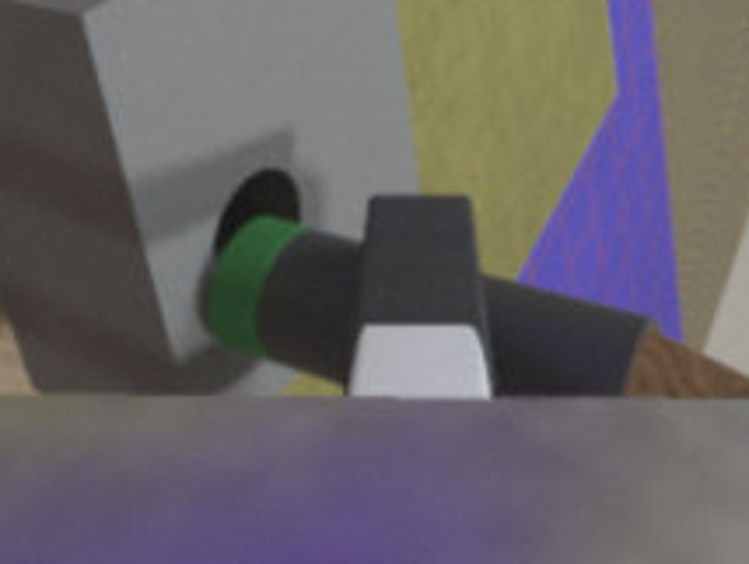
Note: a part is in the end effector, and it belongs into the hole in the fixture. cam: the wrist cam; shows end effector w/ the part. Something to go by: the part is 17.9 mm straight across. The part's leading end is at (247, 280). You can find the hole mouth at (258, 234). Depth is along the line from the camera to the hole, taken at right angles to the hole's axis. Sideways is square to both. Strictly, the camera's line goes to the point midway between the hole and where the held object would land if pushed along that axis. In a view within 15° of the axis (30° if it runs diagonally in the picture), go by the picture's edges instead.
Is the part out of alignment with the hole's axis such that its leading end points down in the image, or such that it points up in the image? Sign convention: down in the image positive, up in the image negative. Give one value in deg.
2

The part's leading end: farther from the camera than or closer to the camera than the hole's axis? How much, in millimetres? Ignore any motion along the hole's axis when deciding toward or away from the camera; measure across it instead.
0.8 mm closer
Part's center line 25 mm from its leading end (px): (401, 326)
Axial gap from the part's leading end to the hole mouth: 1.5 mm
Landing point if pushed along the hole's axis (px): (239, 277)
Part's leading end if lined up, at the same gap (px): (266, 237)
